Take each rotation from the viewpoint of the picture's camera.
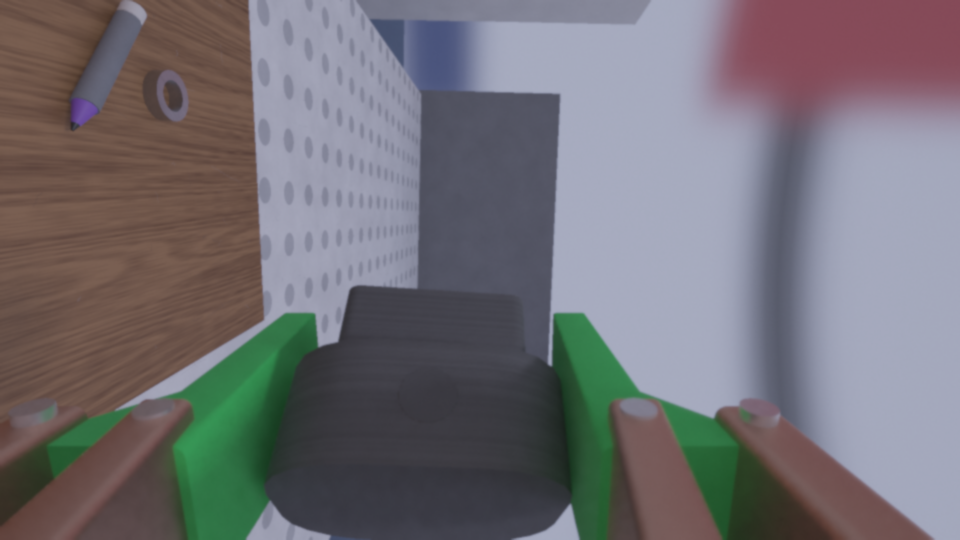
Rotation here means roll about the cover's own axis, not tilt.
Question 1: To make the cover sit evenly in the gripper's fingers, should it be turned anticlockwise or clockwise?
Anticlockwise
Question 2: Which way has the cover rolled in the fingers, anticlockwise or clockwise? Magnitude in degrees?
6° clockwise
